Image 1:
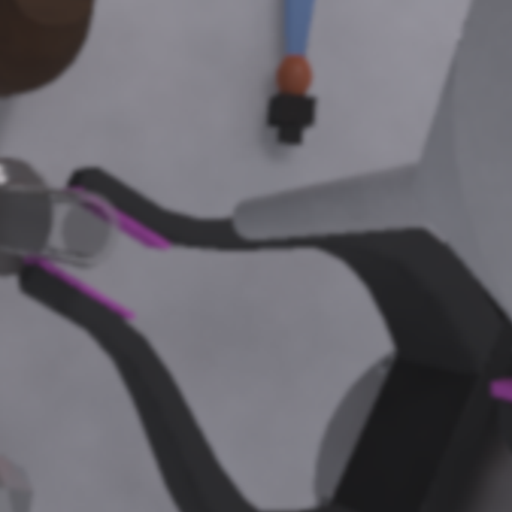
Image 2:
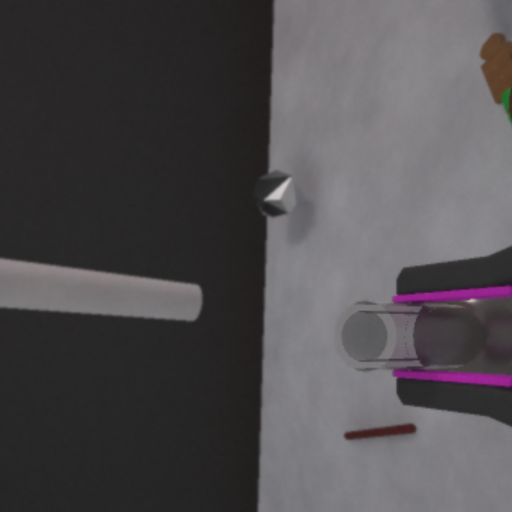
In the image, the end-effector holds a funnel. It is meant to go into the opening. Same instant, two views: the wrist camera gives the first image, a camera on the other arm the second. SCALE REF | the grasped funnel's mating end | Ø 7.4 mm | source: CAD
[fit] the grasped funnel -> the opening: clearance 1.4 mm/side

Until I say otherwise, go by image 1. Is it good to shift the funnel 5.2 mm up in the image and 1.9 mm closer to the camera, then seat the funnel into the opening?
Not yet. That move goes the wrong way. Swing the funnel's rear end 8.3° down in the image and 8.1° farther from the camera, pivoting on its leading end. Shift the funnel 5.2 mm down in the image and 1.9 mm closer to the camera. Then guide it straight in.
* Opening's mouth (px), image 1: [86, 229]
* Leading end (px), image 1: [251, 219]
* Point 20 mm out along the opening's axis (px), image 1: [153, 240]
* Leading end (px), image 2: [193, 302]
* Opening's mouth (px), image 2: [363, 336]
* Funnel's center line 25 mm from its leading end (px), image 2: [44, 287]
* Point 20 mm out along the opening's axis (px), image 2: [286, 336]
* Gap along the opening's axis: 39.9 mm
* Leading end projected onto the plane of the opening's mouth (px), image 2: [362, 308]
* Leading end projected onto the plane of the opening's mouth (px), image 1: [98, 202]
